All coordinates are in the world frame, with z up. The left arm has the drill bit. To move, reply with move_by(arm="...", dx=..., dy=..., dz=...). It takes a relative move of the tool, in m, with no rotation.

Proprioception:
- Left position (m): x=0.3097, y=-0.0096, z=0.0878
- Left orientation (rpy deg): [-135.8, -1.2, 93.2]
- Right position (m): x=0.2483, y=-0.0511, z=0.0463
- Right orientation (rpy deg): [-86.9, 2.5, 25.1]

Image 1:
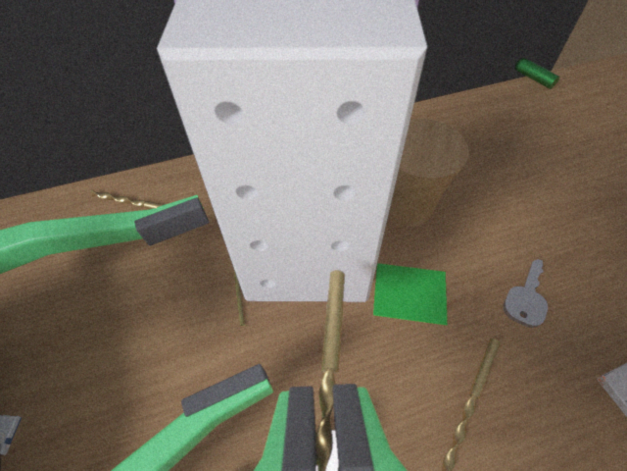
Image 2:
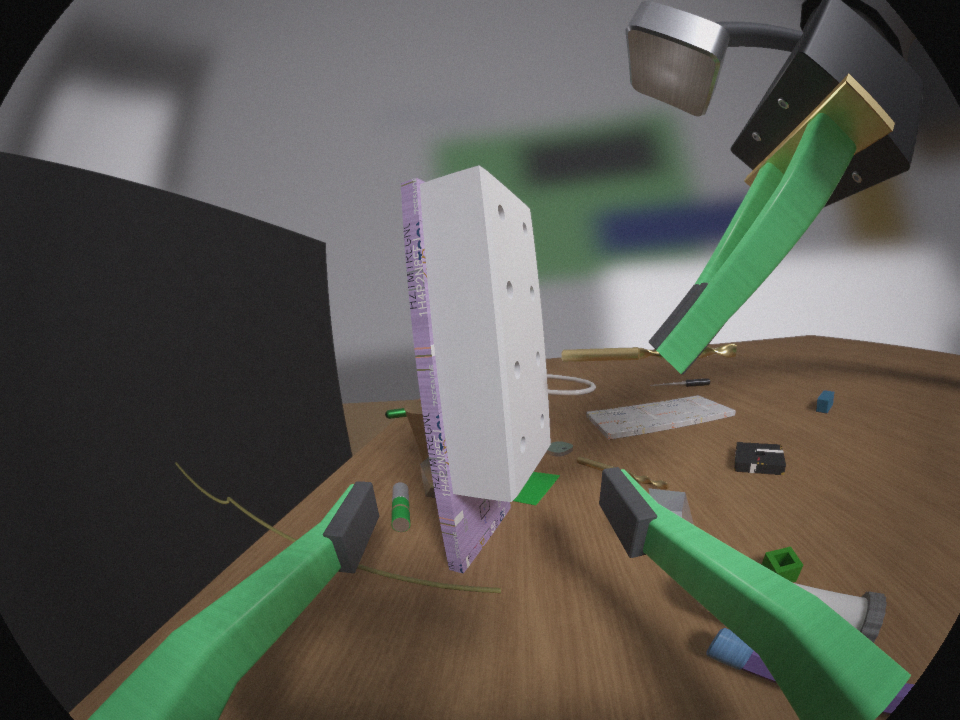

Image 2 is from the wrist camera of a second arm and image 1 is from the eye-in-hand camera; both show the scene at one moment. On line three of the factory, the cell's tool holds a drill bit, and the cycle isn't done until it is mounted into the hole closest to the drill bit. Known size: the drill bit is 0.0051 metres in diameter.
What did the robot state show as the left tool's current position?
x=0.3097, y=-0.0096, z=0.0878
